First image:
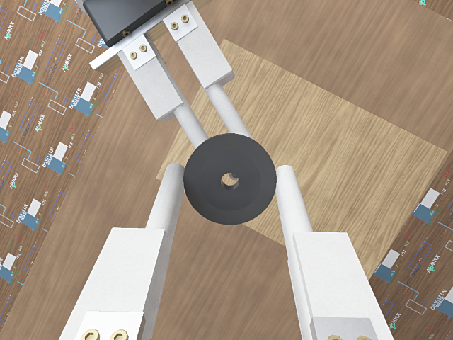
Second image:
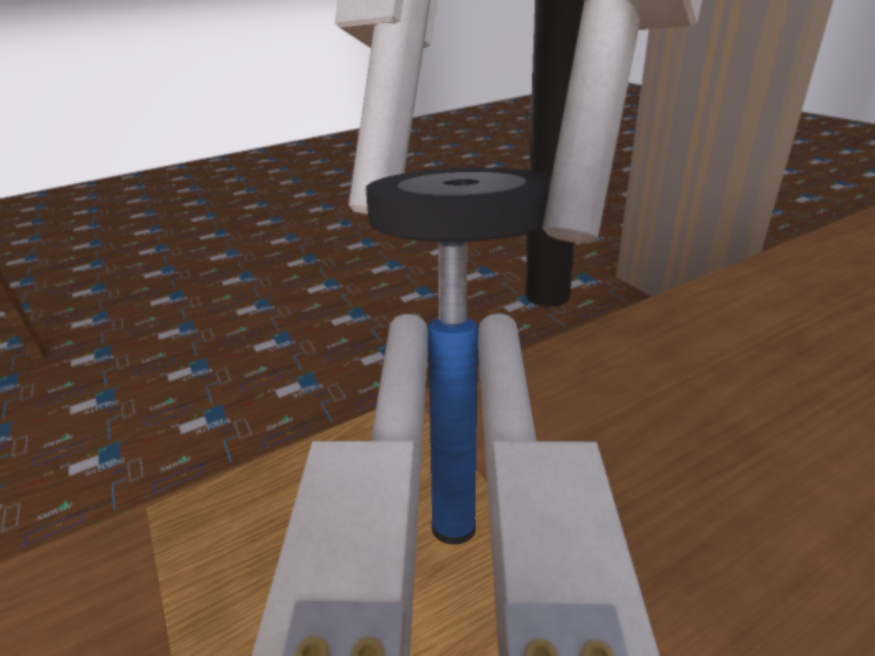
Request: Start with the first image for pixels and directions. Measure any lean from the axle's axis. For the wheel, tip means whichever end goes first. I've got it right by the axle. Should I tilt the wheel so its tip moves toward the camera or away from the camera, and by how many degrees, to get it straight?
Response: Tip toward the camera, 3°
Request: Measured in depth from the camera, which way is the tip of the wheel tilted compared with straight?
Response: Away from the camera
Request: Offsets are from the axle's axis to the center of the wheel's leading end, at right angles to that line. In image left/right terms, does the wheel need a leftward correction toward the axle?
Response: No
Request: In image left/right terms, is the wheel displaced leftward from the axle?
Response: Yes
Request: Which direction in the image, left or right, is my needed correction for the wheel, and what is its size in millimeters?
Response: Right, 3.1 mm
